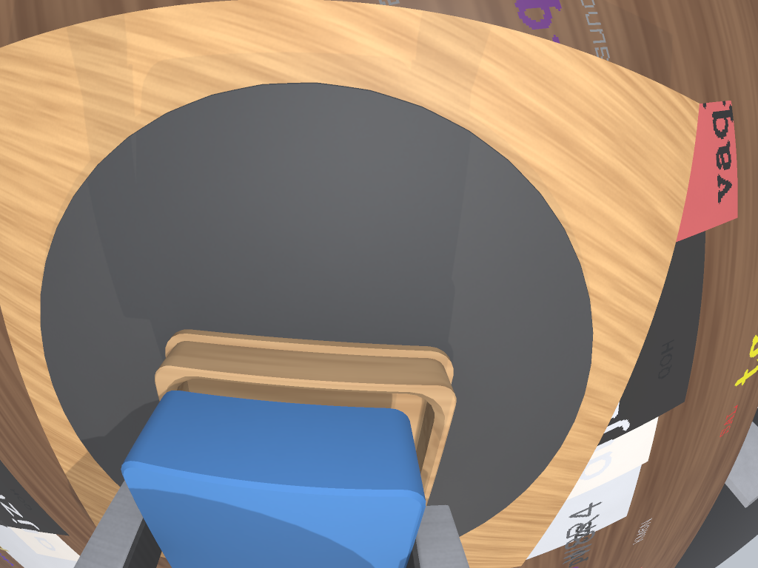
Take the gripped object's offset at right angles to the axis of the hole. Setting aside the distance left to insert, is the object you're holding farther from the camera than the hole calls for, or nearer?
Nearer
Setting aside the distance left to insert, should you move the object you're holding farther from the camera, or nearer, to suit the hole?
Farther
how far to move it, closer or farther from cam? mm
farther, 2.0 mm
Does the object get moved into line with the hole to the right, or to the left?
right
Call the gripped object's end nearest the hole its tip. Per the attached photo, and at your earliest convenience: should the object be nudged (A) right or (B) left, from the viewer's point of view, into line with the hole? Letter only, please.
A
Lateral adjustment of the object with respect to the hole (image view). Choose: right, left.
Right
